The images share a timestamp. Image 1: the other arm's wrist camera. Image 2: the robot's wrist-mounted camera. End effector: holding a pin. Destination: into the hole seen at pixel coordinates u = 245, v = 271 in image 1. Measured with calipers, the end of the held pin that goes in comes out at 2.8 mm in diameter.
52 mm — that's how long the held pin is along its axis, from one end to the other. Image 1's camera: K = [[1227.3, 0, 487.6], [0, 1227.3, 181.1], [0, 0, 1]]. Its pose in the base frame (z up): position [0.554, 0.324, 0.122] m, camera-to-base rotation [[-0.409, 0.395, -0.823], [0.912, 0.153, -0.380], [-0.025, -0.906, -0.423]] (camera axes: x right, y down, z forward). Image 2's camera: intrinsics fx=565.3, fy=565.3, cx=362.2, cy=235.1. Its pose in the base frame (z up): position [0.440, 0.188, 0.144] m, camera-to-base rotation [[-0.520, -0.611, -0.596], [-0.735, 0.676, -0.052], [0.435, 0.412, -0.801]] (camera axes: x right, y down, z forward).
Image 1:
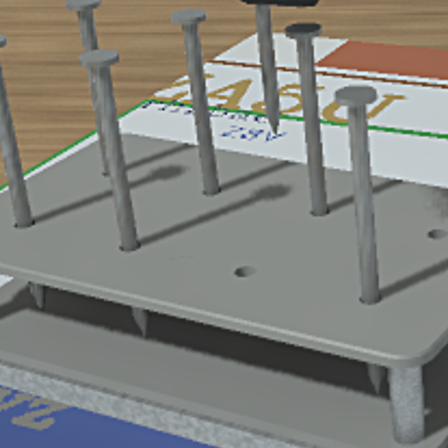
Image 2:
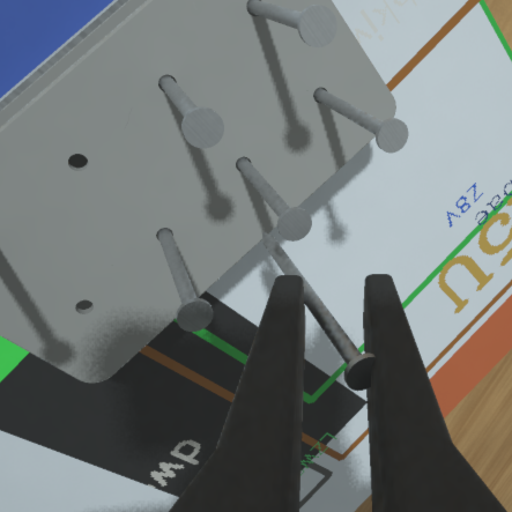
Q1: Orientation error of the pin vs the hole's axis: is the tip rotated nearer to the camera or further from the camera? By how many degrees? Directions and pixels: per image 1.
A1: 0°
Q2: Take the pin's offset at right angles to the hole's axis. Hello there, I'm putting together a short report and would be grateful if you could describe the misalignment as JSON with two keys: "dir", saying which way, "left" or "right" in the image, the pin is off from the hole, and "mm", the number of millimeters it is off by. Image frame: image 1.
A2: {"dir": "right", "mm": 7.8}
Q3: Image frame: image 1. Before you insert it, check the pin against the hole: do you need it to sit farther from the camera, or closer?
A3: Closer
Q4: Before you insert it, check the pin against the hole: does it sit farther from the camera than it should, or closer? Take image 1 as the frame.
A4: Farther
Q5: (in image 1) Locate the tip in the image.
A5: x=275, y=134
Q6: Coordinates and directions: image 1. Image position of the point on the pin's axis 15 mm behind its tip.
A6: x=267, y=59
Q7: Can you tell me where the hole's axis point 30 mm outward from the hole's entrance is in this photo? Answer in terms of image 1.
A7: x=224, y=99
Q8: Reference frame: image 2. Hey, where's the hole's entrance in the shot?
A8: x=78, y=162
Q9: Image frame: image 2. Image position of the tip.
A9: x=263, y=232
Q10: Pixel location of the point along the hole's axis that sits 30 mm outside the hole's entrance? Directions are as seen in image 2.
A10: x=84, y=222
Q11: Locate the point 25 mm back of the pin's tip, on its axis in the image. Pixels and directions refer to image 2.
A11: x=302, y=286
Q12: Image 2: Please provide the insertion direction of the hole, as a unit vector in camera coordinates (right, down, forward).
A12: [-0.43, -0.41, 0.80]
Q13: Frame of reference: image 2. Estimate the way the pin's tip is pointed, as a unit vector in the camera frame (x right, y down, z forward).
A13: [-0.43, -0.41, 0.80]
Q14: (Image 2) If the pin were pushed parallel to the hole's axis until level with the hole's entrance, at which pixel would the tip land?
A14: x=253, y=219
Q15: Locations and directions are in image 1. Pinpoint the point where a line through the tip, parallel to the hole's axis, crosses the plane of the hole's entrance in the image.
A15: x=279, y=172
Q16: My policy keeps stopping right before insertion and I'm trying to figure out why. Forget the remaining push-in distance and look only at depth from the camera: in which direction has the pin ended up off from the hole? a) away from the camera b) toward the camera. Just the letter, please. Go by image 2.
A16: a
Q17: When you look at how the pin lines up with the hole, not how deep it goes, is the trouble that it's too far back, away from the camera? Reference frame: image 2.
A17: Yes
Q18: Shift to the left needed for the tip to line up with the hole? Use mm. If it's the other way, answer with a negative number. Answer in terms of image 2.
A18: +27.7
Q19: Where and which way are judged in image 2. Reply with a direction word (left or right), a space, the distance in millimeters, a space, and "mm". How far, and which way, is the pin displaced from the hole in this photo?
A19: right 27.7 mm
